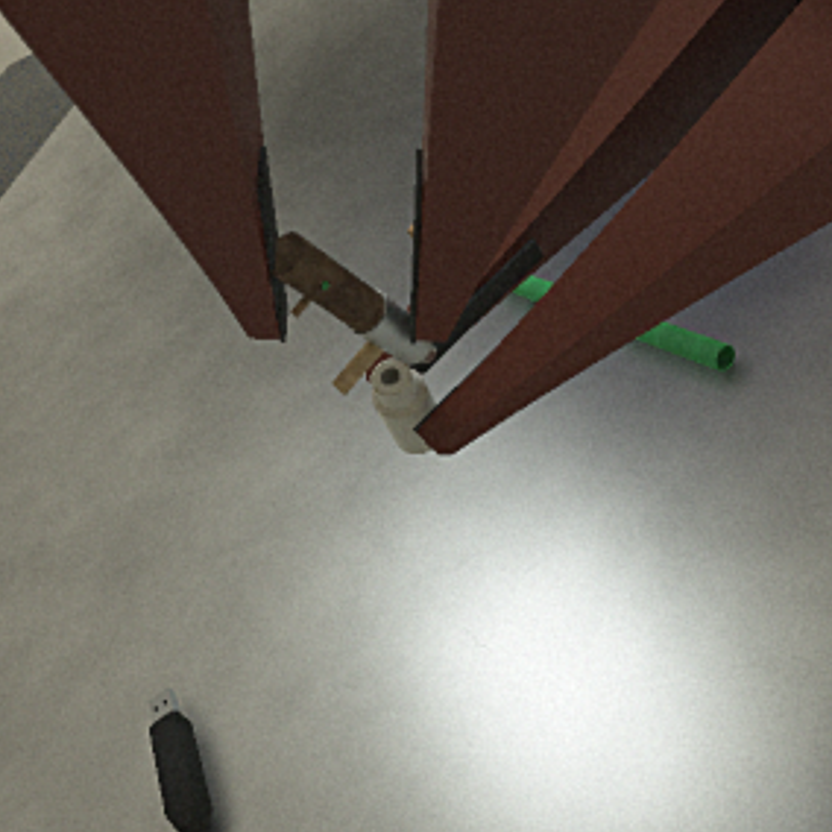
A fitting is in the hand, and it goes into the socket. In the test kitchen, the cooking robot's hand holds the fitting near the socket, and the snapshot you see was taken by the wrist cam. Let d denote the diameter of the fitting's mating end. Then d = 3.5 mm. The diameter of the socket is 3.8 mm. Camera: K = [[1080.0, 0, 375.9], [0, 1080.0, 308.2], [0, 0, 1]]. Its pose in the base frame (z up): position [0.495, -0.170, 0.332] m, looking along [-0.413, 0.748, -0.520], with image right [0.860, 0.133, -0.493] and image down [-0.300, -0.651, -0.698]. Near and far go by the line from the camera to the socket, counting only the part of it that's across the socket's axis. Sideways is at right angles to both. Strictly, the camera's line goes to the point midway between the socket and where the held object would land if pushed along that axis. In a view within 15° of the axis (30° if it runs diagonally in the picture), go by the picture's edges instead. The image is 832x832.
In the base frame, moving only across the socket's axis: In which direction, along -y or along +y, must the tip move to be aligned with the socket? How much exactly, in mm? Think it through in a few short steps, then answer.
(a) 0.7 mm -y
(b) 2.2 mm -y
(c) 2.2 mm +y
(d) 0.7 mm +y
Move right ≈ -8.0 mm, along [0.91, 0.41, -0.13]
Move farther from the camera ≈ 1.2 mm, along [-0.33, 0.86, 0.39]
y: -8.0 × 0.41 + 1.2 × 0.86 = -2.2 mm
Answer: b

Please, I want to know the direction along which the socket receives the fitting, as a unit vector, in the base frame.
[-0.27, 0.31, -0.91]

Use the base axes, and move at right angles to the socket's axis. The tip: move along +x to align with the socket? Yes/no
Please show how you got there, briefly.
Move right ≈ -8.0 mm, along [0.91, 0.41, -0.13]
Move farther from the camera ≈ 1.2 mm, along [-0.33, 0.86, 0.39]
x: -8.0 × 0.91 + 1.2 × -0.33 = -7.7 mm
Answer: no

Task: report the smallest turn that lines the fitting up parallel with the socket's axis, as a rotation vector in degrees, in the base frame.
[-2, 18, 7]

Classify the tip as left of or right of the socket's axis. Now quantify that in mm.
8.0 mm right

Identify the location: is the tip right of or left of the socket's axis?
right

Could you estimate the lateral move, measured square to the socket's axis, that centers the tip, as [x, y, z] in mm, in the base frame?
[-7.6, -2.2, 1.5]

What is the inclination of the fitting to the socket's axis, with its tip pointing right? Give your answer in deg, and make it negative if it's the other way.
19

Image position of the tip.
(428, 354)

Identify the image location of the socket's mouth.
(390, 376)

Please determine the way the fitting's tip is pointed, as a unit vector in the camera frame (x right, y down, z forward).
[0.56, 0.40, 0.72]

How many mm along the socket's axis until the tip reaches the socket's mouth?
2.8 mm

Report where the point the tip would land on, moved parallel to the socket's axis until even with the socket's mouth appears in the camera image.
(431, 362)

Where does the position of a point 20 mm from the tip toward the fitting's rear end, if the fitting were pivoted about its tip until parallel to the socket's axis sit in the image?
(402, 296)
